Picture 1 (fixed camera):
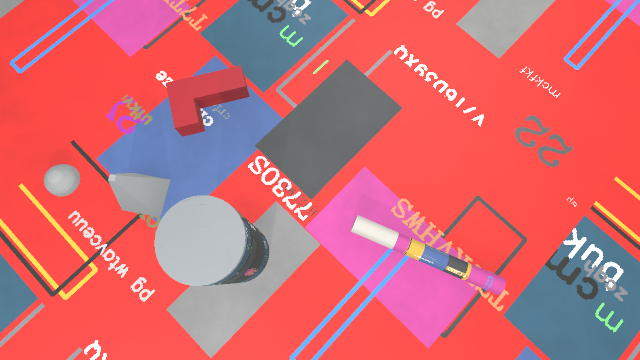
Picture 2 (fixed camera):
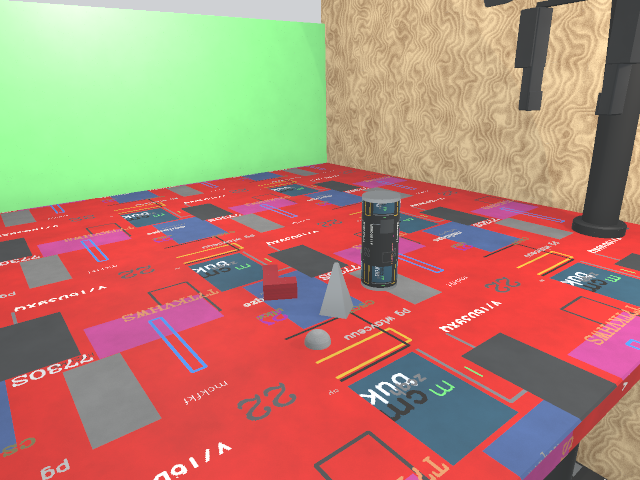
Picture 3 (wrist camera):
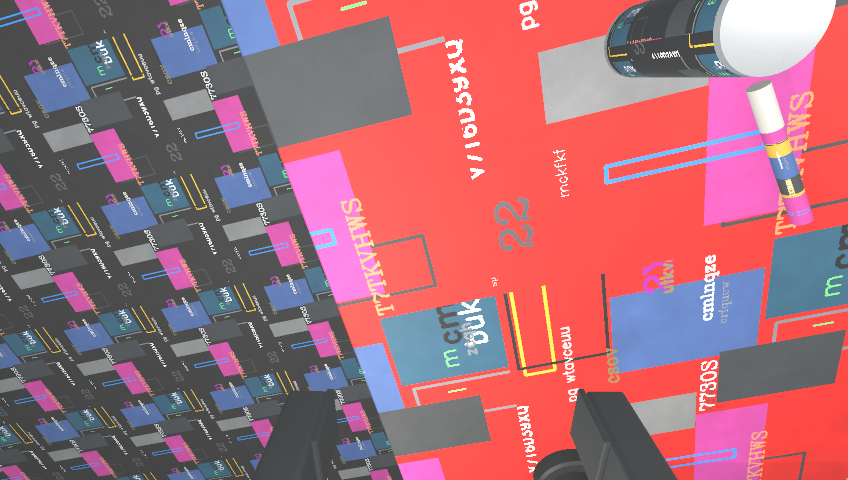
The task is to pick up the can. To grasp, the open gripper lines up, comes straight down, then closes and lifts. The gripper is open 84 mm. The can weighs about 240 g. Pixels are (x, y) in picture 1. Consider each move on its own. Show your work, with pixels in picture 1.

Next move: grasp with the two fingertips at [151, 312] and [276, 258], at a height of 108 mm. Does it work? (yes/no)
Way in: clear.
The fingers overlap it by 26 mm from their tips.
They meet a corner or a slope.
That's too steep for friction to hold.
Answer: no

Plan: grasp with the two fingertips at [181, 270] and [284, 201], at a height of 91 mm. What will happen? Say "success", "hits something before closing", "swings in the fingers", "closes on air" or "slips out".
Way in: clear.
The fingers overlap it by 43 mm from their tips.
Width at the pads: 55 mm
Once gripped, the pads press on it head-on.
Weight: about 240 g
Center of mass: [224, 247], 1 mm horizontally from the middle of where it's gripped
The pads can hold that.
Answer: success

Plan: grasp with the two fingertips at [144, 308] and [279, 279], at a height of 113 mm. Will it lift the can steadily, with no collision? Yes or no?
Way in: clear.
The fingers overlap it by 21 mm from their tips.
They meet a corner or a slope.
That's too steep for friction to hold.
Answer: No

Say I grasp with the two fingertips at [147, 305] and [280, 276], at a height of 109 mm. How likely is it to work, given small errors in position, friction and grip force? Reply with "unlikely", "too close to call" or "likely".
Way in: clear.
The fingers overlap it by 25 mm from their tips.
They meet a corner or a slope.
That's too steep for friction to hold.
Answer: unlikely

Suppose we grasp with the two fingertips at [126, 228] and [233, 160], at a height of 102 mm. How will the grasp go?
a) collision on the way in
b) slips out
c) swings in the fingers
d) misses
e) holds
Way in: clear.
Between the pads: nothing. They close 4 mm to the side of it.
Answer: d
